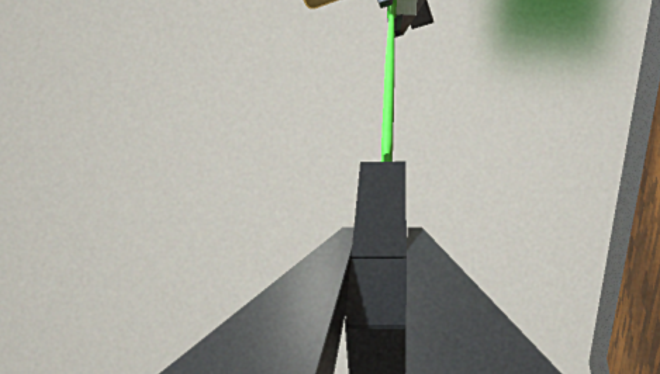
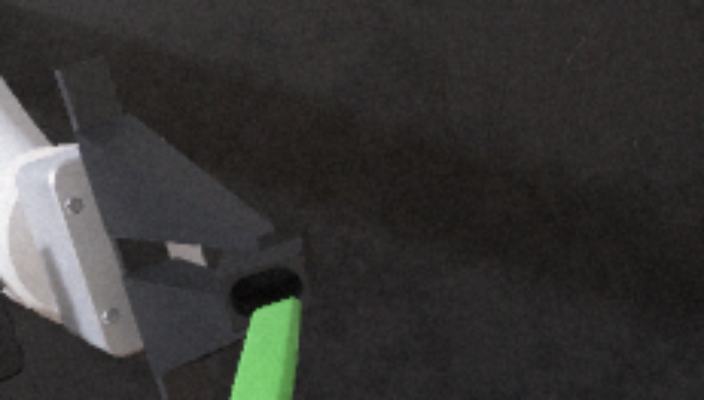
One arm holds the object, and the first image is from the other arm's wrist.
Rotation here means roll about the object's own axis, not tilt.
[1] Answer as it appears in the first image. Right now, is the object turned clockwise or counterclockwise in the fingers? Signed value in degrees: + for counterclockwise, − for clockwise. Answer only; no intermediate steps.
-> -21
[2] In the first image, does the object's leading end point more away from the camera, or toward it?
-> Toward
